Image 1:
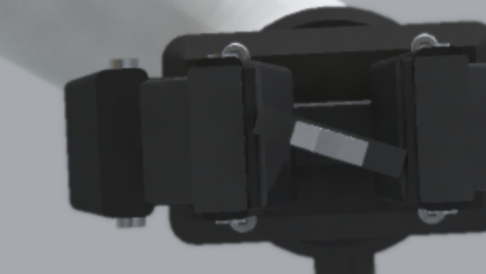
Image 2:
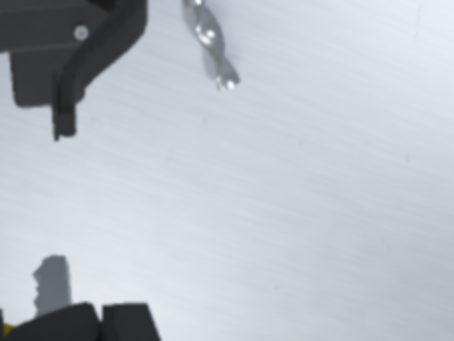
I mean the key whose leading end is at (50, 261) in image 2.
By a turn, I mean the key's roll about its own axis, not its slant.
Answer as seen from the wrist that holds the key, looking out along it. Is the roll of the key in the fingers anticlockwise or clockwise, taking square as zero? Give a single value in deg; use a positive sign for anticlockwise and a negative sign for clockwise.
19.8
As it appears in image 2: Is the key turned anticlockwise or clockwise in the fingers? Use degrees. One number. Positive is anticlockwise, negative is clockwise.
19.8
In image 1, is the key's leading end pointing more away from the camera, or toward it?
Toward
